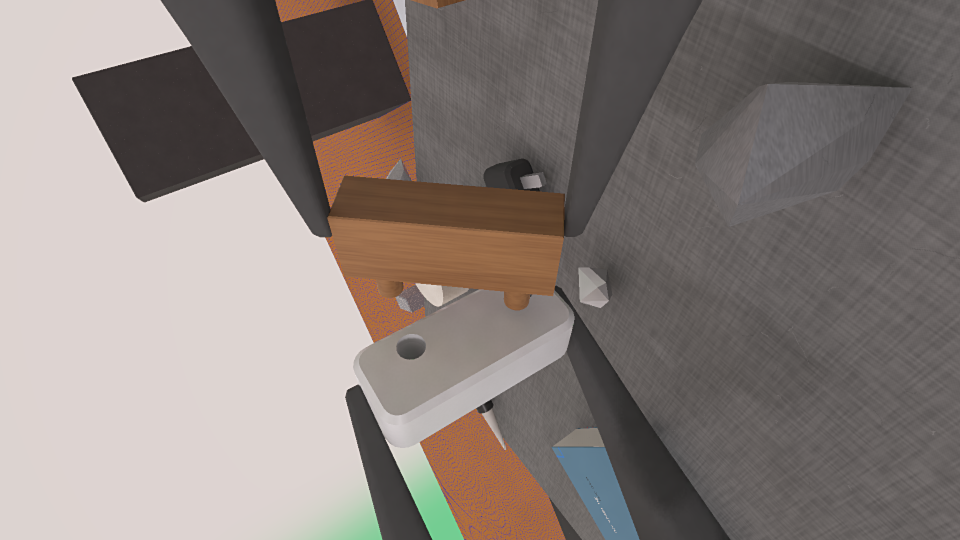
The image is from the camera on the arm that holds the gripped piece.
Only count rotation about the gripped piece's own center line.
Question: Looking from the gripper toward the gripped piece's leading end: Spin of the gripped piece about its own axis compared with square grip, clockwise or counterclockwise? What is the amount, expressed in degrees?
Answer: clockwise, 7°
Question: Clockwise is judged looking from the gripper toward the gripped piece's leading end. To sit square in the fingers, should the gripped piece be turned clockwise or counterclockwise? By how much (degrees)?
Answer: counterclockwise, 7°
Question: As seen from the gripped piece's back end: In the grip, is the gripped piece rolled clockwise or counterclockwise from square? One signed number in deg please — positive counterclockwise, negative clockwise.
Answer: -7
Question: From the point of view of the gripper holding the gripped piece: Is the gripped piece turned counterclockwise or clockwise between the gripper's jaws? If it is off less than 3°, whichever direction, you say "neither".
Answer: clockwise
